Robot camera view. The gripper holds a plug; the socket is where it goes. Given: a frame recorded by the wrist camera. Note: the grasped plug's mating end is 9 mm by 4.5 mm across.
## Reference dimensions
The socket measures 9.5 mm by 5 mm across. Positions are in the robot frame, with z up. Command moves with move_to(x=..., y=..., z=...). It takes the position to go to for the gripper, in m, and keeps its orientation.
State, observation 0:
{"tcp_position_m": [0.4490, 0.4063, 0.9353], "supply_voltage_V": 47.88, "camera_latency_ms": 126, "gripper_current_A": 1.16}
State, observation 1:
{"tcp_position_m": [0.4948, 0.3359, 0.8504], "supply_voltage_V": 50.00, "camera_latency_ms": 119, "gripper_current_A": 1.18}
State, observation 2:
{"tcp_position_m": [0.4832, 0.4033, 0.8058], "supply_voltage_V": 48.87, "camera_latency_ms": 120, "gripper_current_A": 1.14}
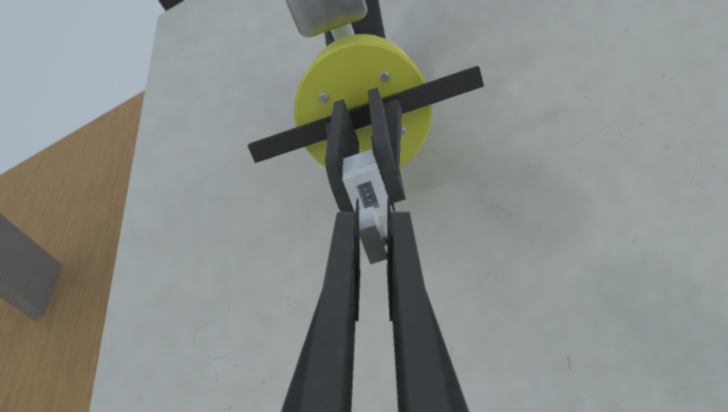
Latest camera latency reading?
120 ms

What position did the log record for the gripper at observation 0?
[0.4490, 0.4063, 0.9353]

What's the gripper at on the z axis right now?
0.8058 m
